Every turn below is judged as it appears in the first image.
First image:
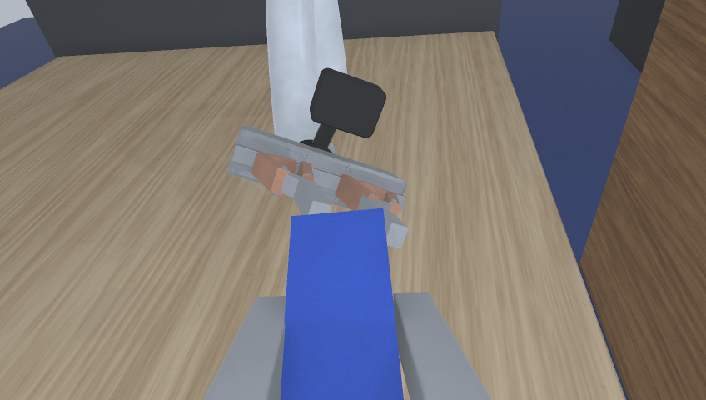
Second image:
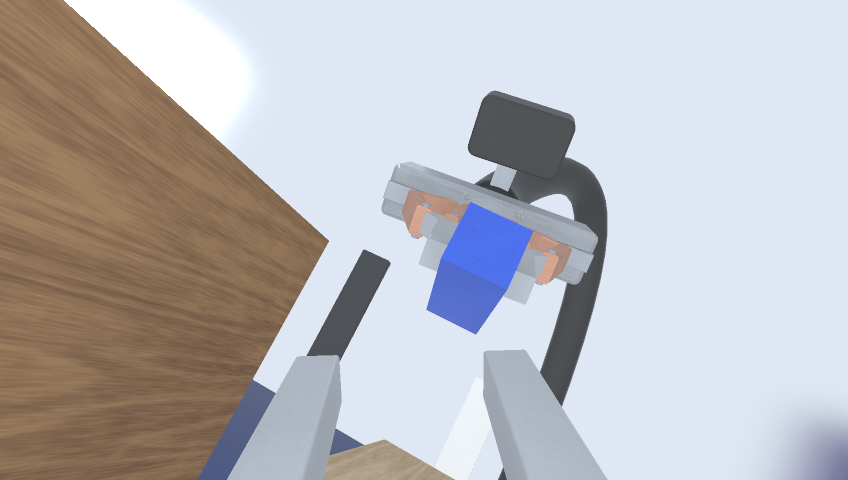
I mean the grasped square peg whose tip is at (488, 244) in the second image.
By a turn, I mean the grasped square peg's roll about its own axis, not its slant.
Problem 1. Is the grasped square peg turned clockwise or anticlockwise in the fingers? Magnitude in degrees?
6° anticlockwise
